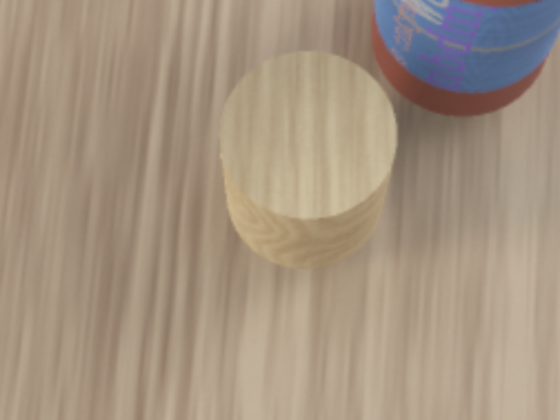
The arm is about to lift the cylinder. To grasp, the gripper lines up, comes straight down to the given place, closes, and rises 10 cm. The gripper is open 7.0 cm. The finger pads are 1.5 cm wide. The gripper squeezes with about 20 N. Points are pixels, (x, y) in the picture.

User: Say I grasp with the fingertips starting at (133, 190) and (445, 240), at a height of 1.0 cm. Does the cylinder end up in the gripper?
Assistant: Yes
